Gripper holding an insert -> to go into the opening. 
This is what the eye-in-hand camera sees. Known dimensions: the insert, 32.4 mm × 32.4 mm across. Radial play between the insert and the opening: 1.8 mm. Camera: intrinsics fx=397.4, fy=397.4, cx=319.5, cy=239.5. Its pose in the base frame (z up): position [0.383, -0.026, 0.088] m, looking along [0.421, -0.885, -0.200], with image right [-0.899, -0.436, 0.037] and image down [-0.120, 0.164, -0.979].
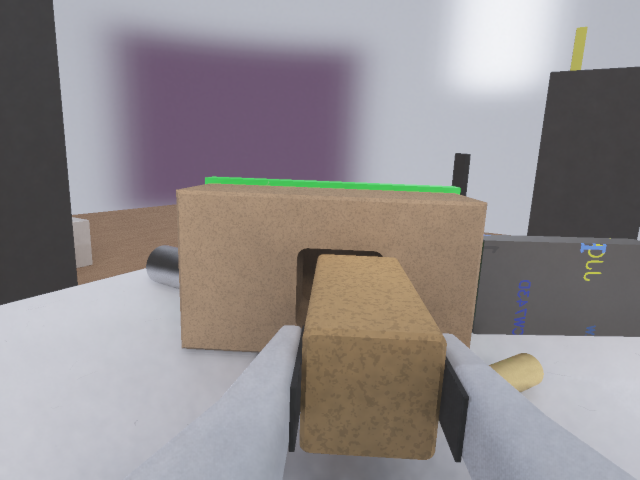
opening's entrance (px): [338, 291]
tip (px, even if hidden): [355, 293]
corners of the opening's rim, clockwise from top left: [297, 247], [384, 251], [378, 333], [295, 329]
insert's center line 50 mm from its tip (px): [364, 351]
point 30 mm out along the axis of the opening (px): [339, 319]
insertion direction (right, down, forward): [0.04, -0.20, 0.98]
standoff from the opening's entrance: 4.2 mm
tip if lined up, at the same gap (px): [338, 294]
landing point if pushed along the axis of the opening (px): [355, 290]
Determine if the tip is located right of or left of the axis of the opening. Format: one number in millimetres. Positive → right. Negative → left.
6.9
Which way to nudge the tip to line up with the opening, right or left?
left
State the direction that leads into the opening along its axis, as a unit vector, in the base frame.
[0.40, -0.92, 0.00]
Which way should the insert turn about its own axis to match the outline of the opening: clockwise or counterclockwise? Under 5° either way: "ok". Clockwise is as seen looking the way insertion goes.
ok
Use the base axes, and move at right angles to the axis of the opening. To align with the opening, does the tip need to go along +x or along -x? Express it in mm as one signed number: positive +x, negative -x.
6.3
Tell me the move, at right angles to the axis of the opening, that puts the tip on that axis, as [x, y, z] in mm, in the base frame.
[6.3, 2.8, -0.8]
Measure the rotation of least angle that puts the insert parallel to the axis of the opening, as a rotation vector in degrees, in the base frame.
[0, 0, 0]
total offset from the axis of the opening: 6.9 mm
